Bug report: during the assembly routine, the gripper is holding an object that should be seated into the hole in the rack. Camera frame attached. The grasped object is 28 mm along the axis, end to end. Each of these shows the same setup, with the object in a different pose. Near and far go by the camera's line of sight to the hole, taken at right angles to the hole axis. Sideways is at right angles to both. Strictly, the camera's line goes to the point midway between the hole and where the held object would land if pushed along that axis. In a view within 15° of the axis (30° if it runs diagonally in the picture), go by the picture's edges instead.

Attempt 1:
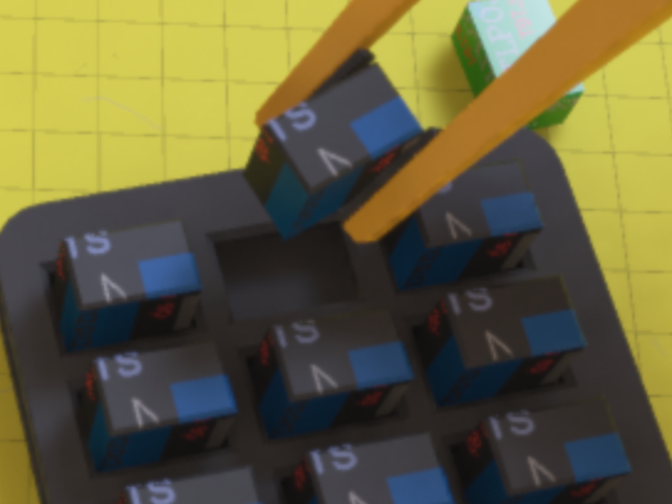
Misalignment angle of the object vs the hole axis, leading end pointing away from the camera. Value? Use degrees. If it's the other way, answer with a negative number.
+8
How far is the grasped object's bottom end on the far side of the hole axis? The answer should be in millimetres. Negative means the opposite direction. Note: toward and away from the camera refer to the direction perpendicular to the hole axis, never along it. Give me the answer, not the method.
+6.7
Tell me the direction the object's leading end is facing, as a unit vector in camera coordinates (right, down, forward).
[-0.01, 0.27, 0.96]

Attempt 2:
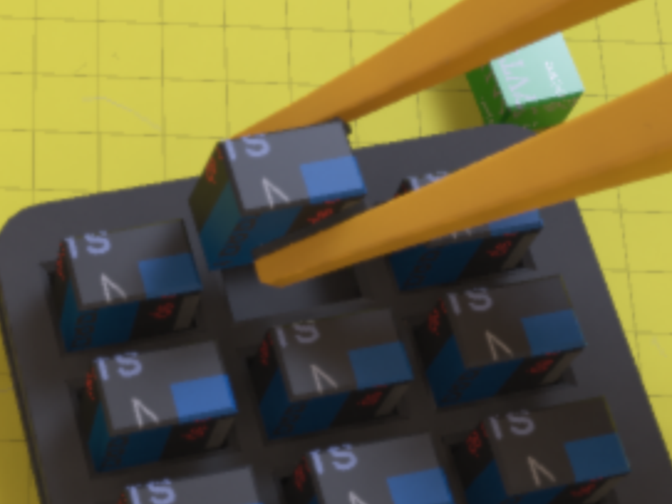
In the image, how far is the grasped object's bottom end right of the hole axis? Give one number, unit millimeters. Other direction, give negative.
-9.1
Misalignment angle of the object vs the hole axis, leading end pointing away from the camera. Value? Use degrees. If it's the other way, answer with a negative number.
0
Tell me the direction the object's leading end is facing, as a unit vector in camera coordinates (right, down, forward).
[-0.11, 0.36, 0.92]

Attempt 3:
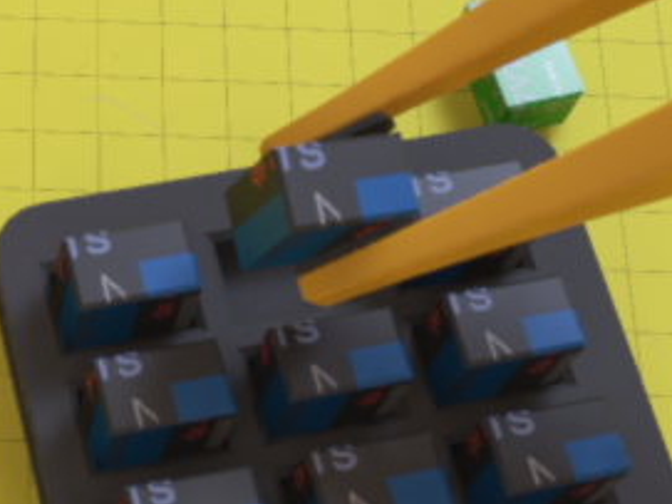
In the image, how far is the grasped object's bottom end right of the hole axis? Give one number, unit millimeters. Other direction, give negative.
-2.7
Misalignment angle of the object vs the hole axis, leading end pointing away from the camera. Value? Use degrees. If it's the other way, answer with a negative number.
+5
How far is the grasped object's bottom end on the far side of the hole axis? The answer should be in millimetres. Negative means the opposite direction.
-6.8
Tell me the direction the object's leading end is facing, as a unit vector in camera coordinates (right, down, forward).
[-0.19, 0.24, 0.95]

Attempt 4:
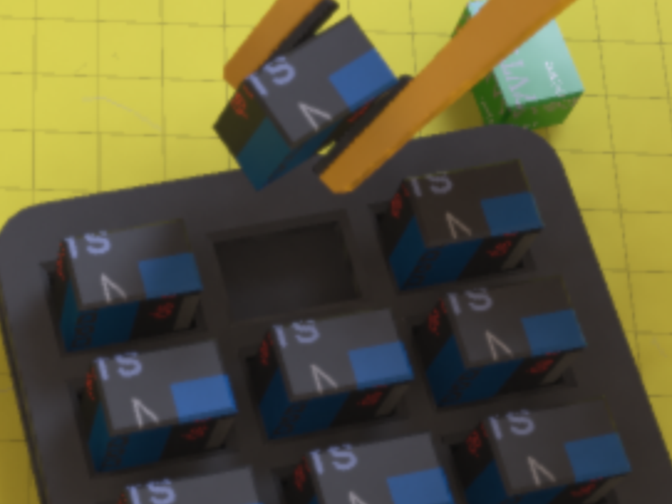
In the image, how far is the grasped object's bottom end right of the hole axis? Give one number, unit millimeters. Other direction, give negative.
-11.4
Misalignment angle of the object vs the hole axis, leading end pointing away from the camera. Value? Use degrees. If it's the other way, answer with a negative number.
+8
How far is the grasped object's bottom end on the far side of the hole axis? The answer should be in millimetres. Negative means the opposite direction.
+13.7
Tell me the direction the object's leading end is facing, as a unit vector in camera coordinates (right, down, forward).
[-0.10, 0.23, 0.97]

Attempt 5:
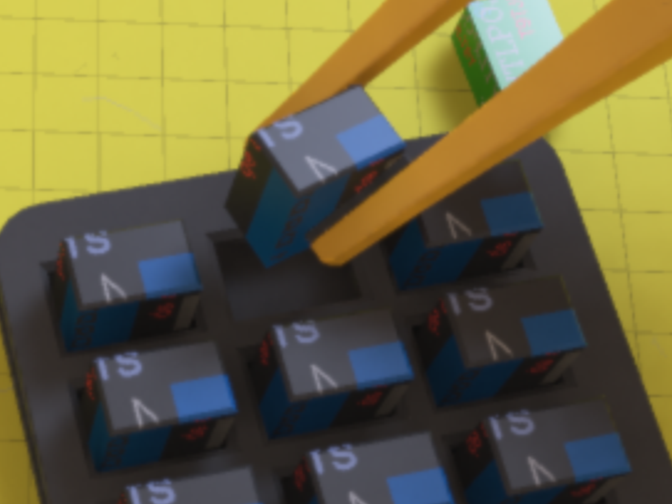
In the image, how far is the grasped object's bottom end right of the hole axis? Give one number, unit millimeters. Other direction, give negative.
-2.9
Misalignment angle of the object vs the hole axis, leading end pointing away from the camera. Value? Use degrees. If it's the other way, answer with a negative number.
-5
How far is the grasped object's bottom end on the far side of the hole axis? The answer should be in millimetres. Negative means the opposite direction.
+2.3
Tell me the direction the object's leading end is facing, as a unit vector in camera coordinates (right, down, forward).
[-0.08, 0.46, 0.88]
